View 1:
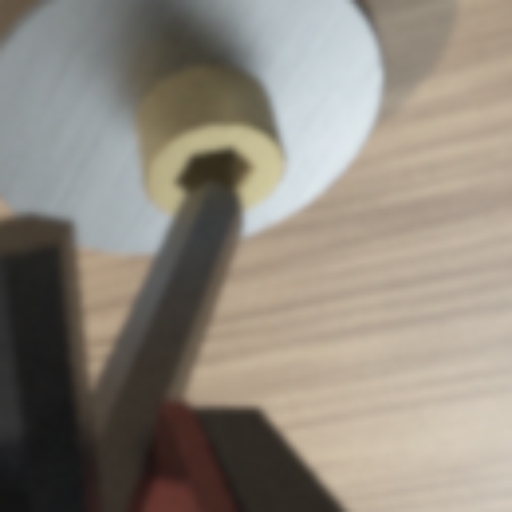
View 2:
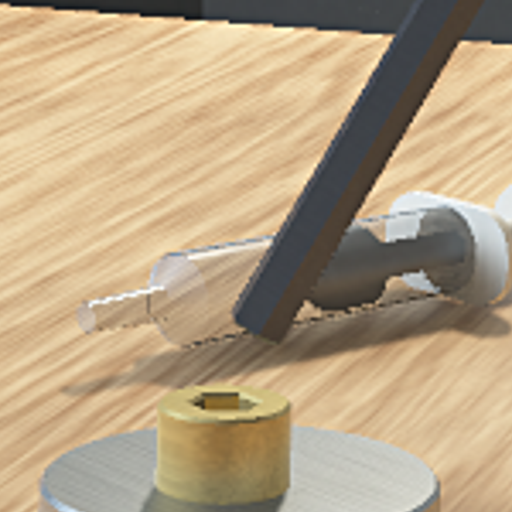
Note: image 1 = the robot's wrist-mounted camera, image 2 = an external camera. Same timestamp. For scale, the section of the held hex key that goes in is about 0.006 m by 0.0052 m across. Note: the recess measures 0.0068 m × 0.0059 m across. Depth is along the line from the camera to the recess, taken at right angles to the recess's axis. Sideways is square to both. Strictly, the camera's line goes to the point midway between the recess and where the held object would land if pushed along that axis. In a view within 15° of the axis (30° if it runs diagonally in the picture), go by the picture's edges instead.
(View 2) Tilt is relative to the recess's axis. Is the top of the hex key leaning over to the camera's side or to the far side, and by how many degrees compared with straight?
To the far side, 2.6 degrees.

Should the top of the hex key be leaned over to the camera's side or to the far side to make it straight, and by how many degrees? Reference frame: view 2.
To the camera's side, 2.6 degrees.

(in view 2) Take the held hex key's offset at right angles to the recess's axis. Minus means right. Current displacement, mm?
-2.5 mm

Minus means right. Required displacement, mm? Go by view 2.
2.5 mm

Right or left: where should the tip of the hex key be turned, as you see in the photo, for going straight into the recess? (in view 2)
right

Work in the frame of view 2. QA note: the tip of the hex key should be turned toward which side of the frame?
Right

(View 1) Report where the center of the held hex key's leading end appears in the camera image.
(213, 211)

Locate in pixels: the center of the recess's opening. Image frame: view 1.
(214, 175)

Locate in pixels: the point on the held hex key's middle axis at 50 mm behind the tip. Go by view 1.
(98, 491)

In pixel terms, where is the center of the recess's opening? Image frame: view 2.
(225, 401)

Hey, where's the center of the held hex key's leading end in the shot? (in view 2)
(253, 330)

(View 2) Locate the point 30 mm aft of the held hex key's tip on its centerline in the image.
(412, 63)

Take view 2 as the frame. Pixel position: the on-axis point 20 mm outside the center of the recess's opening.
(230, 198)

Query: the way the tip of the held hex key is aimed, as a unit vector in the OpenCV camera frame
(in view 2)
[-0.51, 0.86, 0.02]

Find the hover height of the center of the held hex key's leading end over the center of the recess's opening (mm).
7.1 mm

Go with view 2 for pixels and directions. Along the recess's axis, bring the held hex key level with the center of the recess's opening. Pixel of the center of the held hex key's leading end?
(251, 402)

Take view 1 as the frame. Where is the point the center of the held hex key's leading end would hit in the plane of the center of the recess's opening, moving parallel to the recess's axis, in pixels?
(202, 158)
